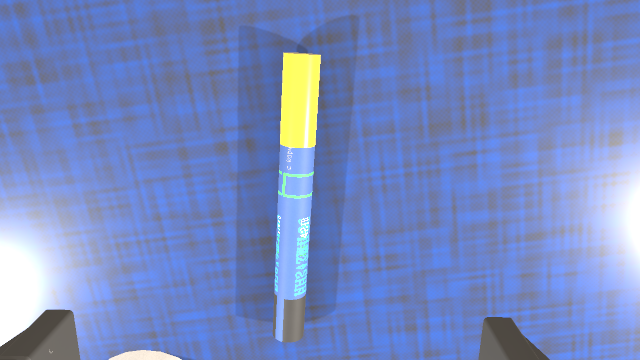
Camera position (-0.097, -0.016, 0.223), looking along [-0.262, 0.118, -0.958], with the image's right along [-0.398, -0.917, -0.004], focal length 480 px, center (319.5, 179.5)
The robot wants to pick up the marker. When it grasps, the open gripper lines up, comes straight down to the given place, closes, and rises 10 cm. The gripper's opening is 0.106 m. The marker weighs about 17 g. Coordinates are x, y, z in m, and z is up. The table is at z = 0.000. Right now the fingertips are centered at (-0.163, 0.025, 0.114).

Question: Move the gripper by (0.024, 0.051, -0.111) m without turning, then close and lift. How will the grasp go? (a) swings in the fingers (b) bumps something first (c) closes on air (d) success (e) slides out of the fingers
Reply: b

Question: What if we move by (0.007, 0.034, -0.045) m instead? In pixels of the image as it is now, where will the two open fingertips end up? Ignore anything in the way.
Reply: (47, 277) and (342, 282)

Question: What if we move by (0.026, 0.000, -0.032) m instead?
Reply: (84, 209) and (421, 215)
